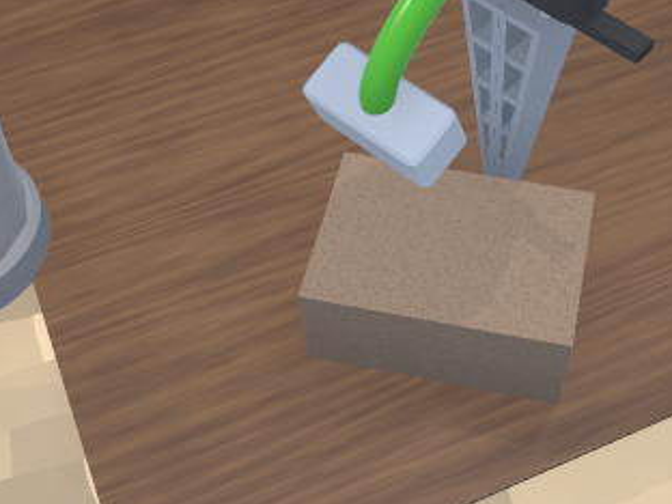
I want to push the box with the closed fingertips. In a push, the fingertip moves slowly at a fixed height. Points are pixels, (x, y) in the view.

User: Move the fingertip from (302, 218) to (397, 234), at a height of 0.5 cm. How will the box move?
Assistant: It slides, and turns clockwise by about 20° (seen from above).
